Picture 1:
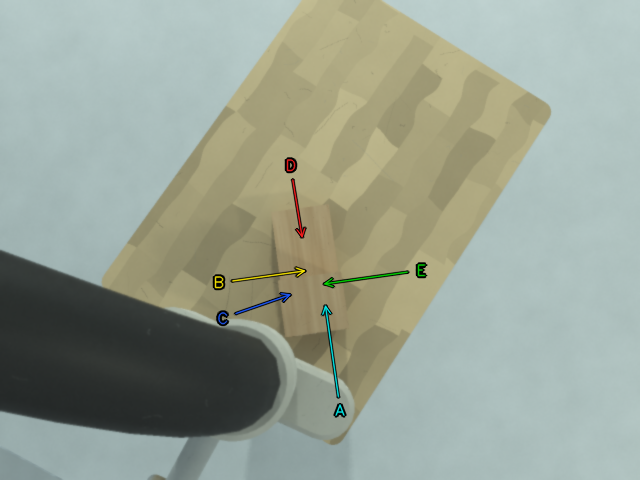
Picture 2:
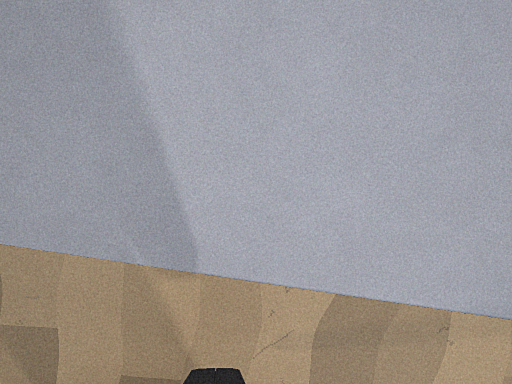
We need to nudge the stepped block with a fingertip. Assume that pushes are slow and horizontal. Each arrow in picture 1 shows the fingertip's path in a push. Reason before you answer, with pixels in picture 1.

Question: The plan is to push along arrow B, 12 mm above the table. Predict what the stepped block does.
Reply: Center of mass: [310, 287]
Path: [232, 280] to [304, 270]
Looking along the push, its line passes 14 mm left of the center of mass.
Pushing on the left turns it clockwise.
Answer: It slides, and turns clockwise by about 25° (seen from above).
